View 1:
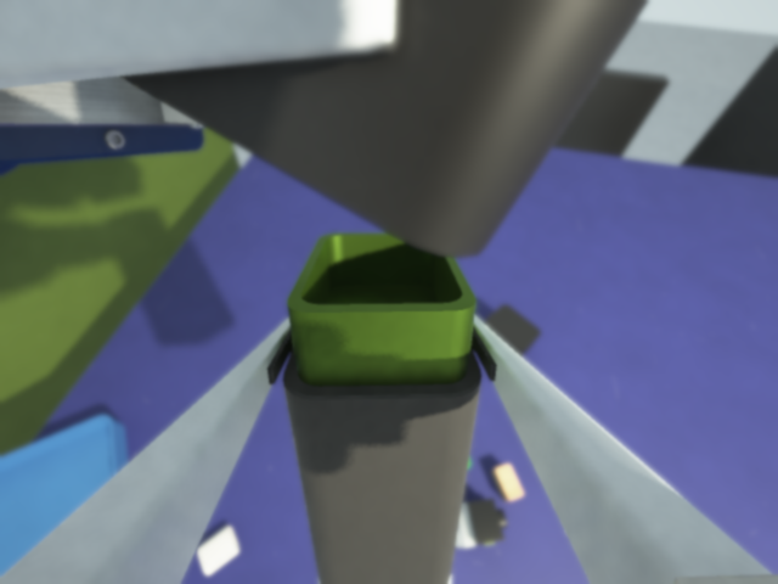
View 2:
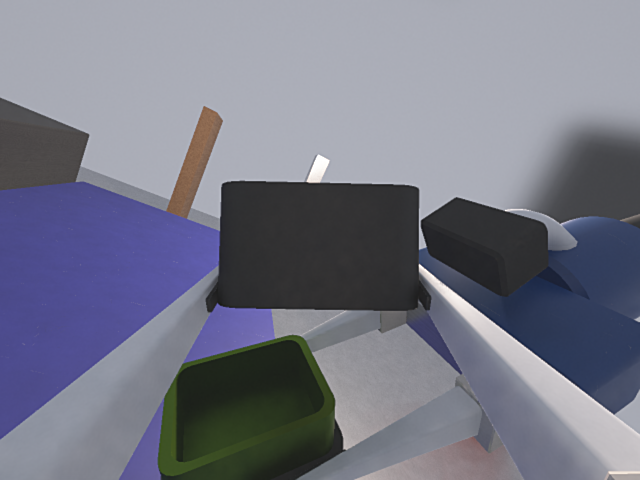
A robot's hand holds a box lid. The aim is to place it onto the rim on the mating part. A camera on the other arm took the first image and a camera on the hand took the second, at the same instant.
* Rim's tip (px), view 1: [381, 261]
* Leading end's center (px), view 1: [376, 137]
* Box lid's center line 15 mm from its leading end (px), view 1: [416, 28]
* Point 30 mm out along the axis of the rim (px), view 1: [380, 140]
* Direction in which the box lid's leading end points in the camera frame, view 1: [-0.38, 0.74, 0.55]
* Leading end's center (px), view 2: [317, 296]
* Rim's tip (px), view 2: [247, 387]
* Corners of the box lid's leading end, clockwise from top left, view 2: [208, 308], [248, 286], [385, 288], [427, 311]
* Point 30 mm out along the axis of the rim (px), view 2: [239, 317]
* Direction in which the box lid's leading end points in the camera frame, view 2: [-0.02, 1.00, -0.04]
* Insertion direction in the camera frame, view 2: [-0.01, 0.93, 0.38]
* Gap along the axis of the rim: 32 mm
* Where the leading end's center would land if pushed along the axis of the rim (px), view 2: [317, 366]
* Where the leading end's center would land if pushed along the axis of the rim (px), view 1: [379, 310]
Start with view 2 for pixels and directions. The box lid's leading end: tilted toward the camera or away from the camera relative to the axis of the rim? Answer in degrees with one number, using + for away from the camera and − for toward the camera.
-24
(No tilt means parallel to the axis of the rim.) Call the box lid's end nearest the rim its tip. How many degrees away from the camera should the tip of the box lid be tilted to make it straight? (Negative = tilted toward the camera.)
24°
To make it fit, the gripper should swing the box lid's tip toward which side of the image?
Right
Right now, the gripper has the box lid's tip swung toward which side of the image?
Left
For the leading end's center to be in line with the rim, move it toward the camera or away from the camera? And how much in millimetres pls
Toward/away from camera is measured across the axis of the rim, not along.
Toward, 6 mm
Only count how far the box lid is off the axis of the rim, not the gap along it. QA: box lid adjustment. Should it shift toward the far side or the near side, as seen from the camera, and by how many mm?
Near side, 6 mm
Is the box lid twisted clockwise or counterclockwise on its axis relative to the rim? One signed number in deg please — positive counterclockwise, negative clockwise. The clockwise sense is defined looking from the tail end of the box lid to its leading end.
-22
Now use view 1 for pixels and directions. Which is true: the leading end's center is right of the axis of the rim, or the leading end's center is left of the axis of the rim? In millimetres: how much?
Left, 1 mm
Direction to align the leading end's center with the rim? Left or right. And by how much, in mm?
Right, 1 mm
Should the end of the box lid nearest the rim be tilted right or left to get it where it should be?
right
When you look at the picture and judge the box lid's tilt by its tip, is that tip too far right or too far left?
The tip is too far left.
